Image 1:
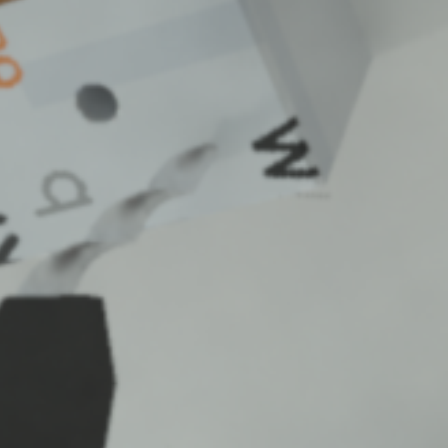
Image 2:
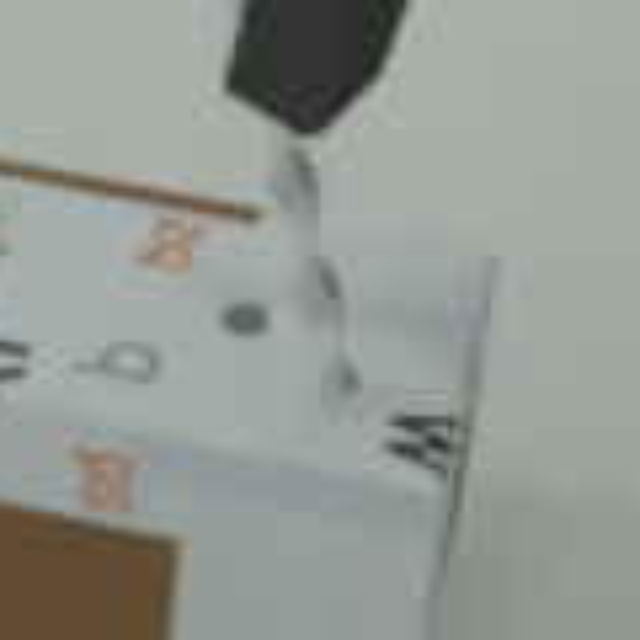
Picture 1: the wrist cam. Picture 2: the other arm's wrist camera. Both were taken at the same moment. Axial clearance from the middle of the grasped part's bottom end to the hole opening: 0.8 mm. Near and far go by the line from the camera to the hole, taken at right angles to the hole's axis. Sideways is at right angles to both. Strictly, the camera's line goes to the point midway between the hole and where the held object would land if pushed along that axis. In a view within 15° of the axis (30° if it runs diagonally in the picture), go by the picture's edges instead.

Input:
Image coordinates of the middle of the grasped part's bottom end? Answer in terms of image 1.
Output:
x=206, y=155
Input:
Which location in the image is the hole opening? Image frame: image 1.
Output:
x=97, y=104
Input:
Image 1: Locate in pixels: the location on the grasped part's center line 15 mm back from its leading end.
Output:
x=90, y=250
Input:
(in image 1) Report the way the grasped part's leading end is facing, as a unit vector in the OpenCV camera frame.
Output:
[0.46, -0.55, 0.70]
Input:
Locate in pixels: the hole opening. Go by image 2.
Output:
x=247, y=318
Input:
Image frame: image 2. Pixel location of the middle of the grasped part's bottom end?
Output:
x=337, y=392
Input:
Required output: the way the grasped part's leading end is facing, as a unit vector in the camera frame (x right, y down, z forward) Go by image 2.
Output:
[0.24, 0.84, 0.49]
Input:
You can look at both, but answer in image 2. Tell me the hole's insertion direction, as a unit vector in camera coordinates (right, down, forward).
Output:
[-0.01, 0.76, 0.66]
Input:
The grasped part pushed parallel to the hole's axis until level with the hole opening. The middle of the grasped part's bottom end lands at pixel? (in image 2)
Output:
x=336, y=401
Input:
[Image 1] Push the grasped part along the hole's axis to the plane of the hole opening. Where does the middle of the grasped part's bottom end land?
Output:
x=208, y=151
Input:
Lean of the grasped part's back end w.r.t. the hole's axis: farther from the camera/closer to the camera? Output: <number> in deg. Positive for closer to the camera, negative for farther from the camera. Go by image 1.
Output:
-10
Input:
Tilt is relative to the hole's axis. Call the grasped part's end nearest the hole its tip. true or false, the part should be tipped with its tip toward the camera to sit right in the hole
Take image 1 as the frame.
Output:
false
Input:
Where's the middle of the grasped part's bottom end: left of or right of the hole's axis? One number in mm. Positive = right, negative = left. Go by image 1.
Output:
9
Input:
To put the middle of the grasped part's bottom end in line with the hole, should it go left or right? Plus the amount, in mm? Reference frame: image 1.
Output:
9 mm left
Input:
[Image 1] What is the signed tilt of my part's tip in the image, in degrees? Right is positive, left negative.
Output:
15°
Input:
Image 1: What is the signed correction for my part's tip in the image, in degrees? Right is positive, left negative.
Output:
-15°
